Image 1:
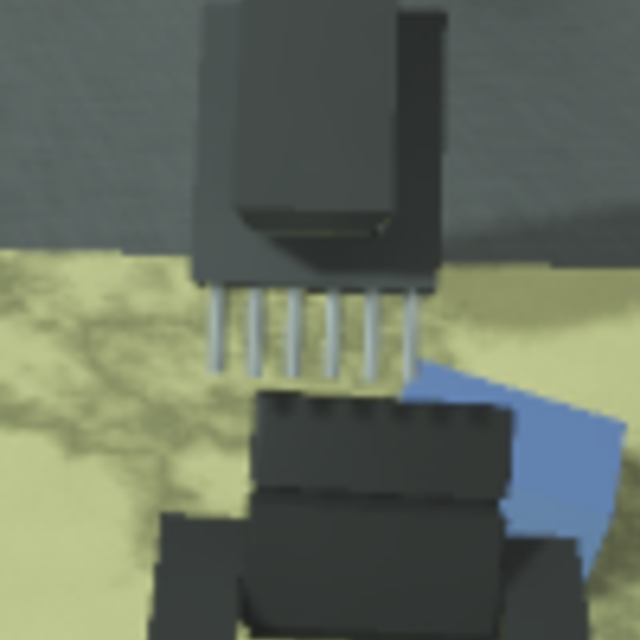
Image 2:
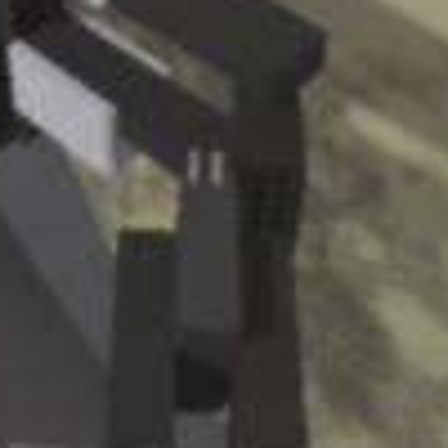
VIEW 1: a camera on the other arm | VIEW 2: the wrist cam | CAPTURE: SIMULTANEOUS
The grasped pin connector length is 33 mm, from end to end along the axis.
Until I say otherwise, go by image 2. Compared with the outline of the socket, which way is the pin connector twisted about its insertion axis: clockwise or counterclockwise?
It's twisted clockwise.
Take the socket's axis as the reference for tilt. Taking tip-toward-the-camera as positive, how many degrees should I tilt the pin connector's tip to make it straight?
2 degrees
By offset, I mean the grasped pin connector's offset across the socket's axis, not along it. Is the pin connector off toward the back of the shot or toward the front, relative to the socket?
Toward the front
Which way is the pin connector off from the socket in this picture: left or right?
left
